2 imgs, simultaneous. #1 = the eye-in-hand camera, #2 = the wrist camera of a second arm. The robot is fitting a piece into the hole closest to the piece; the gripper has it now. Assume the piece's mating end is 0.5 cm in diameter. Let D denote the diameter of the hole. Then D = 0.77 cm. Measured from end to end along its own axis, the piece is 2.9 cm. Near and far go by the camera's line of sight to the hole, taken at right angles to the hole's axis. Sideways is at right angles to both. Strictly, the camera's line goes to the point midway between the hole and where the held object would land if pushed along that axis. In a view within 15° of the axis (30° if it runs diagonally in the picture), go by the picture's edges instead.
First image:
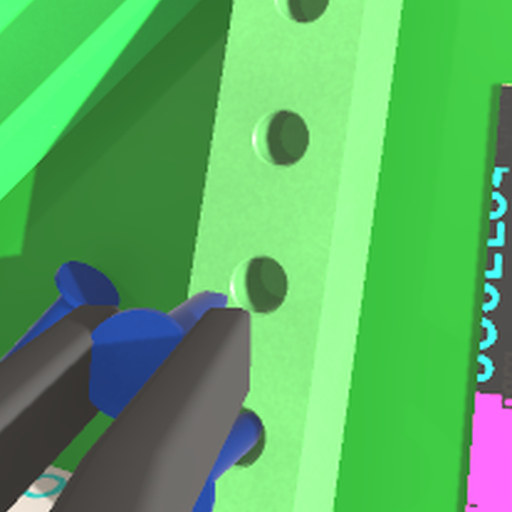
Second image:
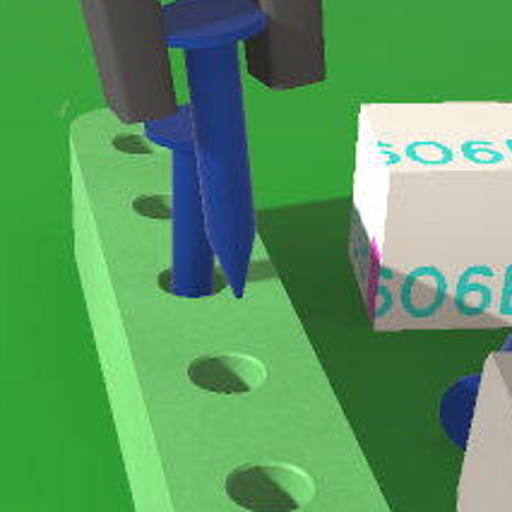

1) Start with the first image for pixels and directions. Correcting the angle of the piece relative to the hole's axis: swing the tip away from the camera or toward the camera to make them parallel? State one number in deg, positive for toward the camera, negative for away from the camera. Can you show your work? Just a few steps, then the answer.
Tip at [224, 297]
20 mm back along its center line: [168, 340]
If it were straight, that would be at [145, 336]
The difference has a component of 18.5 px toward the camera
At about 8.79 px/mm, that's 18.5 / 8.79 = 2.1 mm
Its rear end leans asin(2.1 / 20) = 6° that way, so its tip points away from the camera
Answer: 6
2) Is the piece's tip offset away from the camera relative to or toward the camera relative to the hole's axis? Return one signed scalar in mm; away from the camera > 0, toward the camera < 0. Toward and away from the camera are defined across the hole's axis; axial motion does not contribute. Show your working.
The first image: tip at [224, 297], hole at [259, 285]
The second image: tip at [239, 297], hole at [227, 372]
Let g be the gap along the axis, d the offset away from the first image's camera, and s the offset downward in the first image
s ≈ -0.7 mm
In the first image it looks 4.4 mm out along the axis: 0.42 g + 0.91 d + 0.01 s = 4.4
In the second image it looks 7.6 mm out along the axis: 0.85 g + 0.38 d + 0.37 s = 7.6
Solving: g = 8.9 mm, d = 0.7 mm
Answer: 0.7
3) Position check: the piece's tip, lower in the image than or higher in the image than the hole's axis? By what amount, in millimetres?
higher, 0.7 mm
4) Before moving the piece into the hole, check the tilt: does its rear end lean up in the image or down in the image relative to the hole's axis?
down
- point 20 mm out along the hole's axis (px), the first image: [192, 319]
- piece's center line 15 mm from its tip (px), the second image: [223, 160]
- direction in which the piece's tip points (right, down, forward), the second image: [0.12, 0.79, 0.61]
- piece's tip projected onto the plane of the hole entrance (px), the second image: [236, 372]
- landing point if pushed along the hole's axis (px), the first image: [252, 283]
